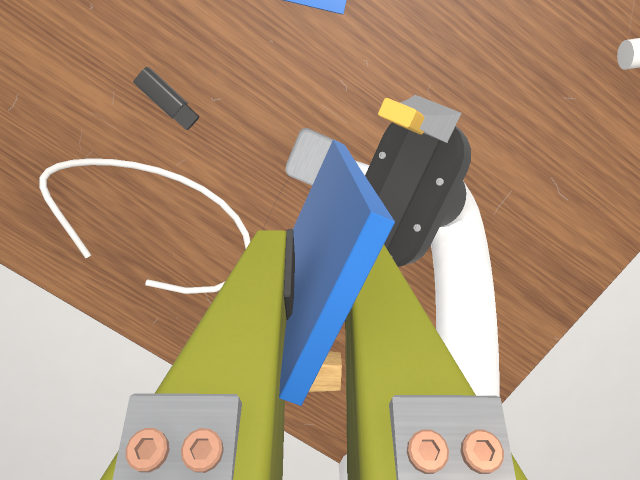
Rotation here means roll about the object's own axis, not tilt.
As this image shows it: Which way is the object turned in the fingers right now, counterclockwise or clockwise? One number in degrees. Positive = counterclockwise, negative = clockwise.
-24
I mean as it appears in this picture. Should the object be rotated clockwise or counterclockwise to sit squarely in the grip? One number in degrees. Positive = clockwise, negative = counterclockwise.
-24
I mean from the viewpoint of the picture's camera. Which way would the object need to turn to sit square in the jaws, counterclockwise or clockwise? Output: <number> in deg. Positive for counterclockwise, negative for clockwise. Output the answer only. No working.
24
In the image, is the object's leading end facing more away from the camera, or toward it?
away
